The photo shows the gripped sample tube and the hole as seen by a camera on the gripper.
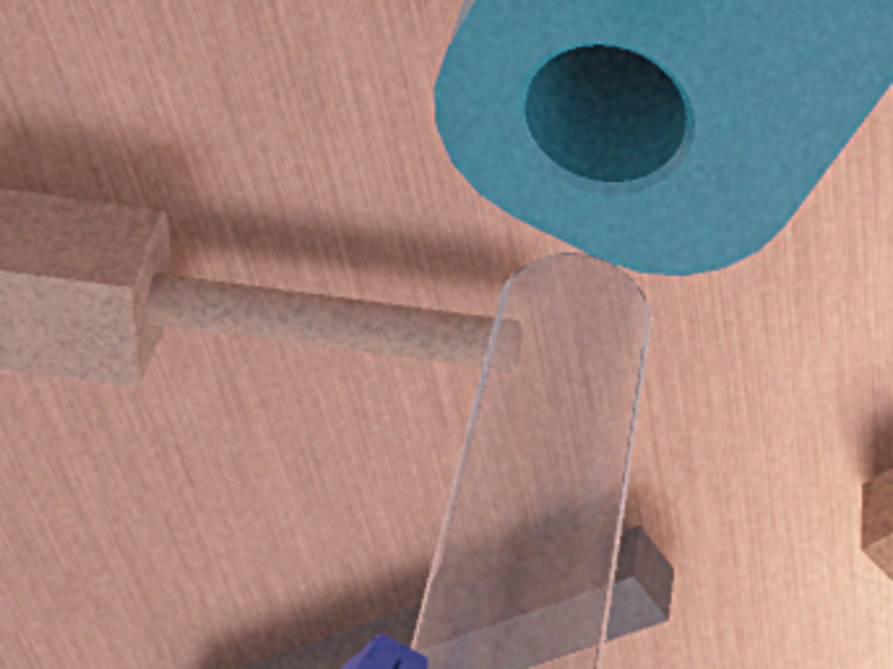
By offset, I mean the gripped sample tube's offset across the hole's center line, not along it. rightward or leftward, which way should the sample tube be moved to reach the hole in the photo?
leftward
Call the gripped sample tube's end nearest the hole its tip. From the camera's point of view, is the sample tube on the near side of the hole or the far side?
The far side.
